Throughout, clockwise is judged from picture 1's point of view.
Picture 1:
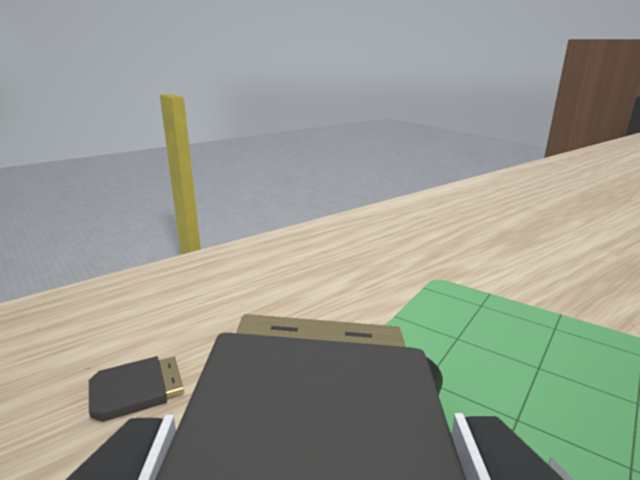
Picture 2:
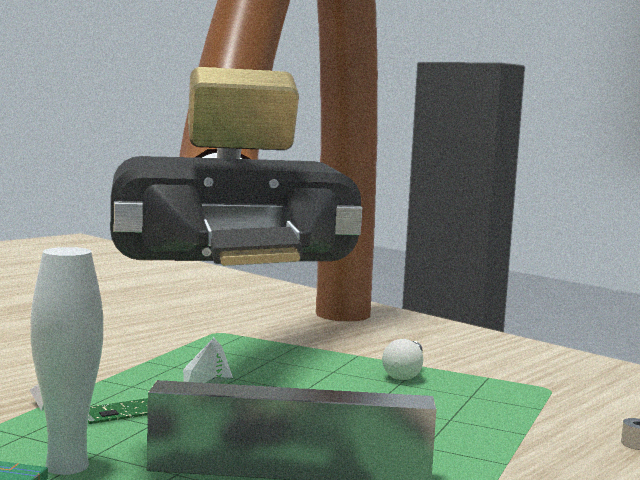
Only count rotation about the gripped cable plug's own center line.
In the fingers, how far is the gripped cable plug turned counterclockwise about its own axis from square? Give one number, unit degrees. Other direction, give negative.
-4
